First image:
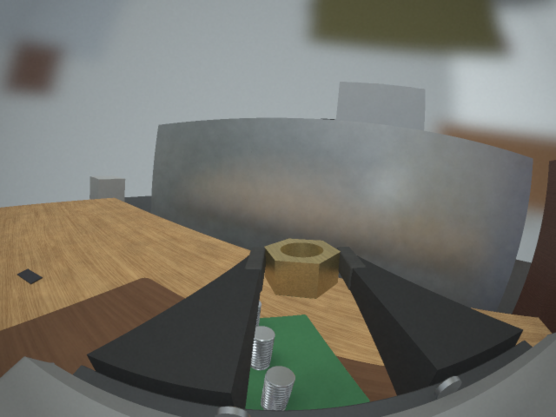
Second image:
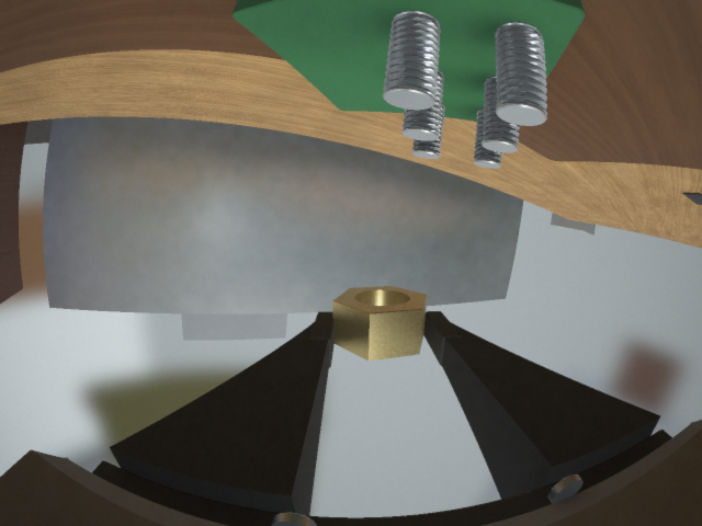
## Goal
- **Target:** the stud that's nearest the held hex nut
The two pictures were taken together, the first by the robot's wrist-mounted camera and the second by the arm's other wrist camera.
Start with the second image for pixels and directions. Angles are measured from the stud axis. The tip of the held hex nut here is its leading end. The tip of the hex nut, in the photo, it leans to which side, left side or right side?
left
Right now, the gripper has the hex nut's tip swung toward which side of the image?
Left
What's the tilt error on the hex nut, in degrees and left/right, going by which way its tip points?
7° left
